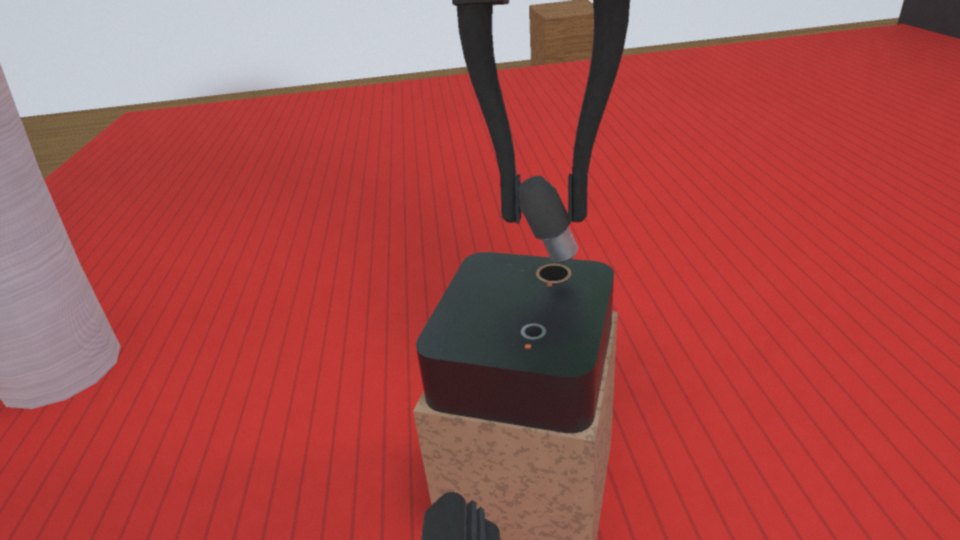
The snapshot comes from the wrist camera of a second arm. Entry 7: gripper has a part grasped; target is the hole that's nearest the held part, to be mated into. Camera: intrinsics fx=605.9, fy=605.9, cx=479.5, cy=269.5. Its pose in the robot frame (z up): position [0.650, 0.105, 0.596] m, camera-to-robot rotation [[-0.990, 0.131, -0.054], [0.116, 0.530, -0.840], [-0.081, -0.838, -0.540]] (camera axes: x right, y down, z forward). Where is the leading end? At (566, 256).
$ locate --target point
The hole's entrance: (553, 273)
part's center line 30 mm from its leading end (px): (535, 192)
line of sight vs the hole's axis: 57 deg
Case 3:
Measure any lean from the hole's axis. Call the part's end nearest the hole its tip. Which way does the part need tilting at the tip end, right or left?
Left
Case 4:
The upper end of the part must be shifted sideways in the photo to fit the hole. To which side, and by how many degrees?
Right, 22°
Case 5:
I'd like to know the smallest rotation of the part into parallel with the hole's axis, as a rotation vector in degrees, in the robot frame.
[-4, -21, 0]
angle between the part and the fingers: 25 deg
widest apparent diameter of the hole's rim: 29 px
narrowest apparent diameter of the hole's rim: 16 px
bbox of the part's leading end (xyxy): [556, 249, 575, 262]
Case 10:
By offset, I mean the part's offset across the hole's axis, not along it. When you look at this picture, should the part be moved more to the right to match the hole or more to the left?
left
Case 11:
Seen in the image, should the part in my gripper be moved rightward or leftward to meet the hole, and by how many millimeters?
Leftward, 5 mm
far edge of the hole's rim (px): (553, 265)
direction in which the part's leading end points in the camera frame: [0.44, 0.77, 0.46]
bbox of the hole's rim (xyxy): [539, 265, 568, 281]
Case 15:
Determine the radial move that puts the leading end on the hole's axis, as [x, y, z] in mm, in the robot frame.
[4.9, -0.6, 0.0]
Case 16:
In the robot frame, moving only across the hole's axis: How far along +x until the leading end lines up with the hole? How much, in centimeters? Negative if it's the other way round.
0.5
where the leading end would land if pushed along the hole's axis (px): (566, 272)
